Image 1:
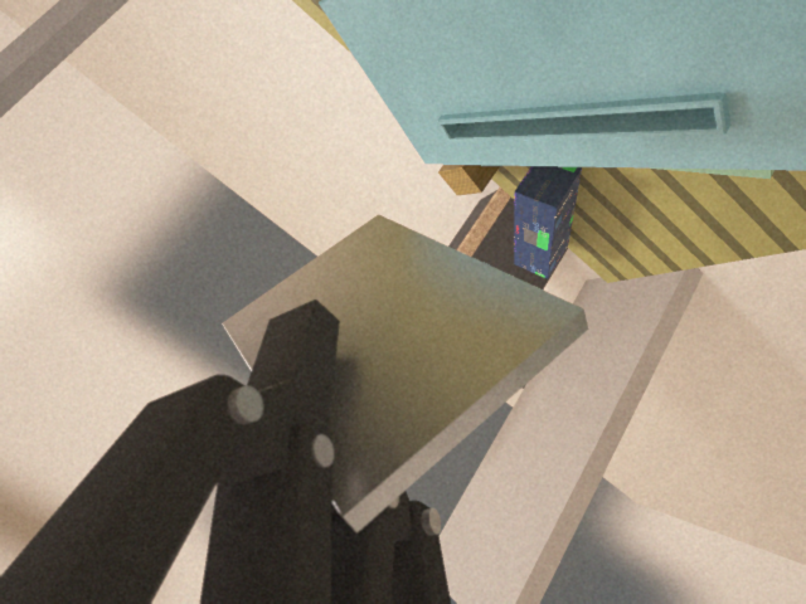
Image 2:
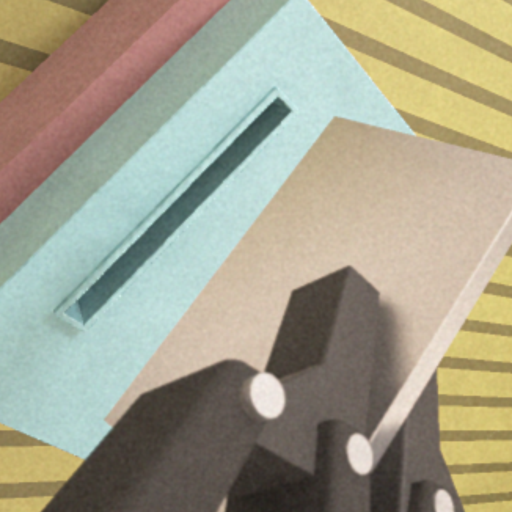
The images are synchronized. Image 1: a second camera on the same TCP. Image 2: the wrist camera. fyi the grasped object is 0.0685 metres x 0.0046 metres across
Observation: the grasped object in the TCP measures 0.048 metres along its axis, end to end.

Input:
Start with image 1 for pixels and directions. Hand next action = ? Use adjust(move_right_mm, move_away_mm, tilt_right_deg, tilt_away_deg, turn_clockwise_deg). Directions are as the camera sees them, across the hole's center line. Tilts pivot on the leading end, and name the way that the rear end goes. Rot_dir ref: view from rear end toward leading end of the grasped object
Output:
adjust(0.9, -1.1, 18, 0, 0)
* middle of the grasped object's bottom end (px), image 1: [459, 257]
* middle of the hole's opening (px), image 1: [552, 127]
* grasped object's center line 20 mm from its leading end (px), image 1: [387, 313]
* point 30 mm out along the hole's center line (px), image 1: [488, 223]
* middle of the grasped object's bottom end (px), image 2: [235, 261]
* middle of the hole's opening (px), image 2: [183, 208]
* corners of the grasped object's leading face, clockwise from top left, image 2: [333, 115], [345, 131], [124, 427], [103, 419]
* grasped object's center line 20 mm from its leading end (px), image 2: [304, 296]
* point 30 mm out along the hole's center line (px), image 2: [216, 250]
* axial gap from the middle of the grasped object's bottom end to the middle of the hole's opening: 40 mm
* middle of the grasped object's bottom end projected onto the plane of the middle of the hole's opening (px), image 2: [187, 203]
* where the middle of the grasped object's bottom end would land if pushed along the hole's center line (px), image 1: [547, 127]
